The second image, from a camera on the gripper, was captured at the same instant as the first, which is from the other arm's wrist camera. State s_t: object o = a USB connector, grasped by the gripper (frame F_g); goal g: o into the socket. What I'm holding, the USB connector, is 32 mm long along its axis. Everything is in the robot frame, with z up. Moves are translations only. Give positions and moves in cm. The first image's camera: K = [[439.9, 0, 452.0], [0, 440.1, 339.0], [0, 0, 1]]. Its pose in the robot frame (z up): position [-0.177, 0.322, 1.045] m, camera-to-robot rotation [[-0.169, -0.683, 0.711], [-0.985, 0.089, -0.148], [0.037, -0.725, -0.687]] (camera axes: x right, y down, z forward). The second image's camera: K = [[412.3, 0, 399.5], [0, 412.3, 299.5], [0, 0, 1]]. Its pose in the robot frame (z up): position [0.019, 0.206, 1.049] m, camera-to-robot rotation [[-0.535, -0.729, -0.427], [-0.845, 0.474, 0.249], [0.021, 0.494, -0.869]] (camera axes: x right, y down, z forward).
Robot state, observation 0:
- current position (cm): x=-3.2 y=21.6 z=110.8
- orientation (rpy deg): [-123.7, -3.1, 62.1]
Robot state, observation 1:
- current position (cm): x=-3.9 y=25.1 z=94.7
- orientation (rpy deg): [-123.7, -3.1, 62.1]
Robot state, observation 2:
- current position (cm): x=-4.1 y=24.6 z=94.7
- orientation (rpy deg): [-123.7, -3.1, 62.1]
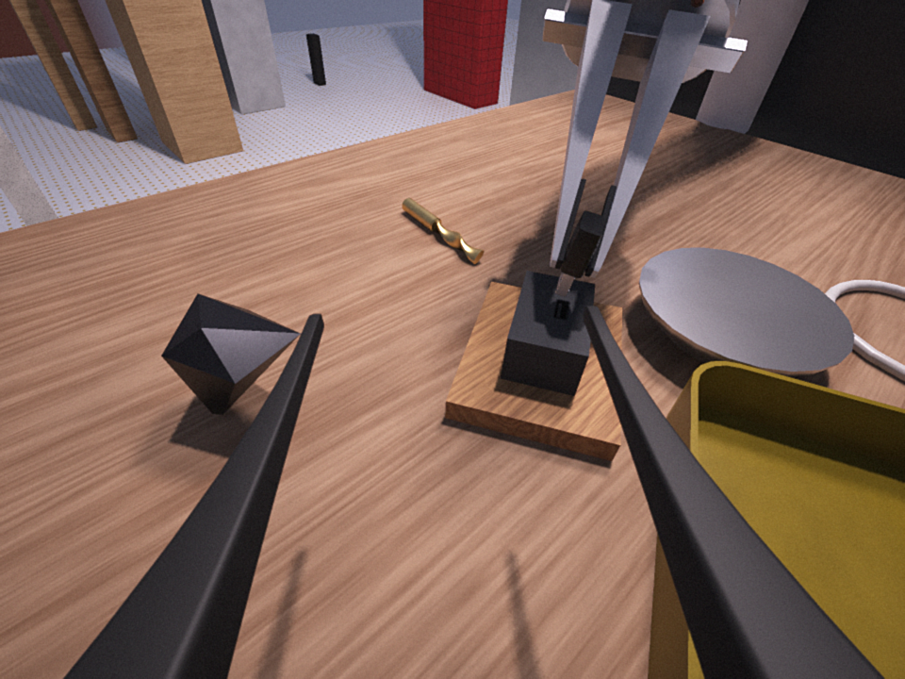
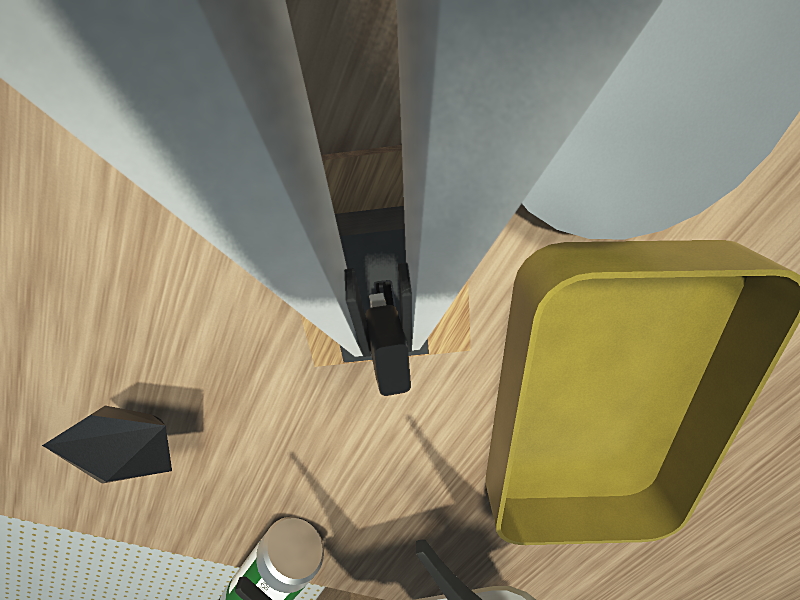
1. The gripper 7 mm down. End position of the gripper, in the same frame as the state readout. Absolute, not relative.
x=-4.1 y=24.6 z=94.0
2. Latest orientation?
[-123.7, -3.1, 62.1]
